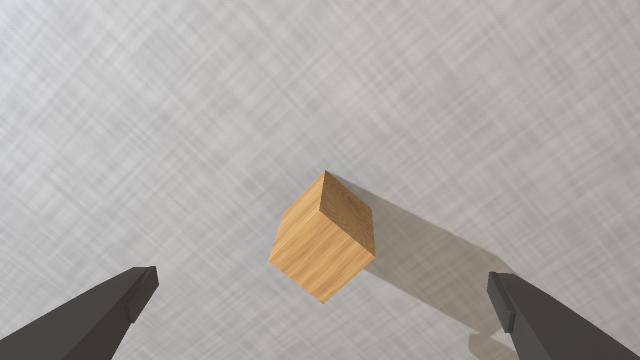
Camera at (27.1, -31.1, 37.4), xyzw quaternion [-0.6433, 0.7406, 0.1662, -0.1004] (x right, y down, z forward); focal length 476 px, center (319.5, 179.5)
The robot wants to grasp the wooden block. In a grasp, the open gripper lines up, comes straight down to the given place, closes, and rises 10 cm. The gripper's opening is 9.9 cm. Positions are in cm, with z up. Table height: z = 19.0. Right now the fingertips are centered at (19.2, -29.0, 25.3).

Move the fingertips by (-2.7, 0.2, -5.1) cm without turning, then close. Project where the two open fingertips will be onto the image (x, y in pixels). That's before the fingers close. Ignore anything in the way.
(216, 262) and (452, 266)

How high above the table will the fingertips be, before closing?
1.2 cm

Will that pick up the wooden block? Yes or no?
No

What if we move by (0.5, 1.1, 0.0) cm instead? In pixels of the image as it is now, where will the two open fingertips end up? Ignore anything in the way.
(119, 264) and (447, 270)
